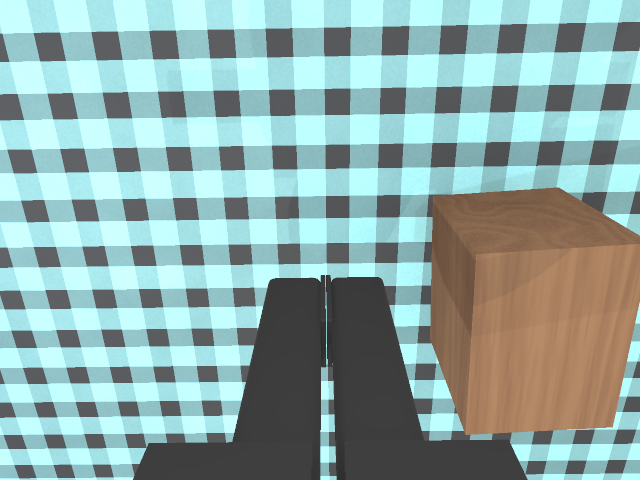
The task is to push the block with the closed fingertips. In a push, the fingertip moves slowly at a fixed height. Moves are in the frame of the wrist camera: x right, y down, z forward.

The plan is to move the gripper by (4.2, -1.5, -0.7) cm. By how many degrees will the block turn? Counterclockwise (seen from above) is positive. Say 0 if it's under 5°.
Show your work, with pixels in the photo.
The push goes from (325, 295) to (487, 239).
In the photo, it goes mostly right.
The center of mass is at (515, 302). Projected to the push's height, it's at (522, 311).
The push's line passes above the center of mass.
Pushing right, above the center of mass, turns it clockwise.
Answer: -37
